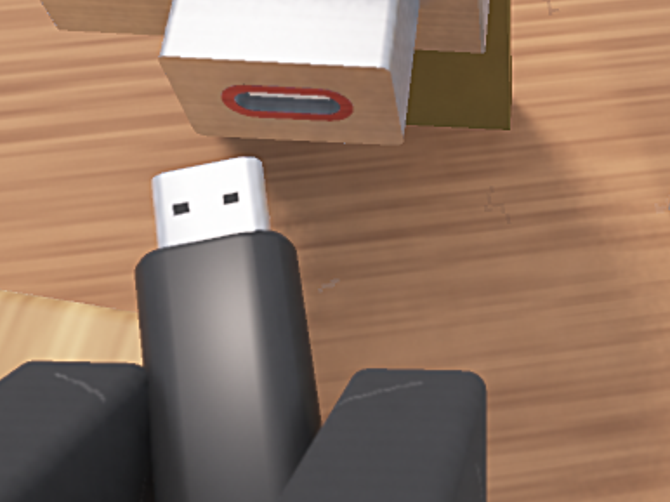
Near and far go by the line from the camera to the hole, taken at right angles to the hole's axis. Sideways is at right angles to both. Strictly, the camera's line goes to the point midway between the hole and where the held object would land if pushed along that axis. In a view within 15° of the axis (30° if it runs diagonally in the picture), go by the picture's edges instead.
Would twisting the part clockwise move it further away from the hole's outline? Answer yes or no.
No

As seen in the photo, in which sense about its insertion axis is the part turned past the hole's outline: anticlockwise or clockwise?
anticlockwise

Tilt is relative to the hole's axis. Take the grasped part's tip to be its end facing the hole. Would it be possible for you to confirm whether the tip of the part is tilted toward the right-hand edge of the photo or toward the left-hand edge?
It is tilted toward the left-hand edge.

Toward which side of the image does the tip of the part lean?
Left

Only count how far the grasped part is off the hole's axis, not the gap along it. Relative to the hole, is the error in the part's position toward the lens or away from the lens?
Toward the lens

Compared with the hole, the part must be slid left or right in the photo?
Right

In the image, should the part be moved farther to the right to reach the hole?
Yes

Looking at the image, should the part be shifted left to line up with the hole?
No
